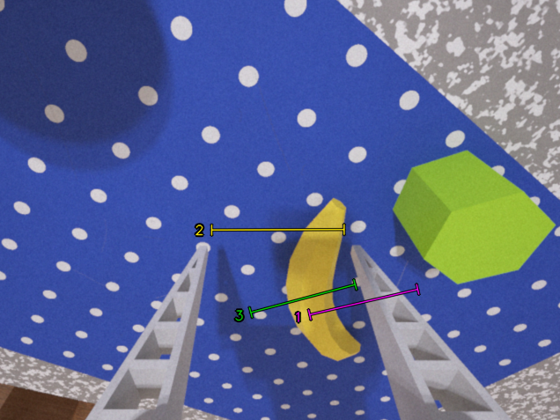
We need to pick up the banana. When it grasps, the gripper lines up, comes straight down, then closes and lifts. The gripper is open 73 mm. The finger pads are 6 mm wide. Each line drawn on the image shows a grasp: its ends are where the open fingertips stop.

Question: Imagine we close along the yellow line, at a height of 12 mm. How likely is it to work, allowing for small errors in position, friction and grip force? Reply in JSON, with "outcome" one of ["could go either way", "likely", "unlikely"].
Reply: {"outcome": "unlikely"}
